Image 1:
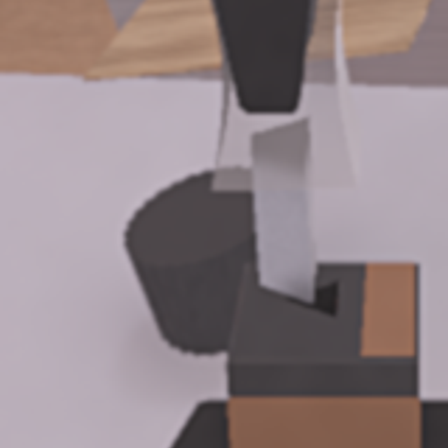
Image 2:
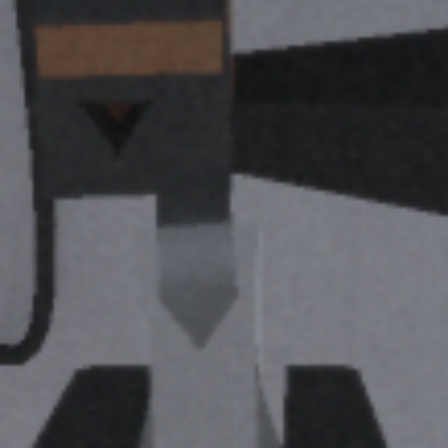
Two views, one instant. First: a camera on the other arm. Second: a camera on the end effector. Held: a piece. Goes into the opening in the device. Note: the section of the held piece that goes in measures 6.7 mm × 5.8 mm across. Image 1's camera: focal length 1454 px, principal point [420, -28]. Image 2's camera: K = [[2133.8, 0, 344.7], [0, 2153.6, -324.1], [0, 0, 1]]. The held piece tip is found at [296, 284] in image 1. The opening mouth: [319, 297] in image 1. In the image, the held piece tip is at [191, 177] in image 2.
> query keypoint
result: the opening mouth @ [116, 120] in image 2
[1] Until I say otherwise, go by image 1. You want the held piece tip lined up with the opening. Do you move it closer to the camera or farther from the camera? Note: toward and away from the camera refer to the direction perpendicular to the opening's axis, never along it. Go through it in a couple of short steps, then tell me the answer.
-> Image 1: tip at [296, 284], opening at [319, 297]
Image 2: tip at [191, 177], opening at [116, 120]
Let g be the gap along the axis, d the offset away from image 1's camera, and s the offset to the right in image 1
s ≈ -2.5 mm
In image 1 it looks 1.5 mm out along the axis: 0.82 g + 0.58 d + 0.01 s = 1.5
In image 2 it looks 7.4 mm across the axis (right is positive): -0.98 d - 0.2 s = 7.4
Solving: g = 6.8 mm, d = -7.0 mm
=> farther
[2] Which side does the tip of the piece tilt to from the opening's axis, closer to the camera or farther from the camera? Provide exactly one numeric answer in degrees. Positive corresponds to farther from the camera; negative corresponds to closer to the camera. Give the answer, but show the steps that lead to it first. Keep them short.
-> Tip at [296, 284]
10 mm back along its center line: [292, 207]
If it were straight, that would be at [293, 204]
The difference has a component of 2.6 px closer to the camera
At about 5.08 px/mm, that's 2.6 / 5.08 = 0.5 mm
Its back end leans asin(0.5 / 10) = 3° that way, so its tip points farther from the camera
=> +3
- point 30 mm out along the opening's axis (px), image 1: [312, 61]
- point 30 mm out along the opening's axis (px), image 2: [99, 334]
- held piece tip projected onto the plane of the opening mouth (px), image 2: [192, 133]
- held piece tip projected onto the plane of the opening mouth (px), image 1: [298, 337]
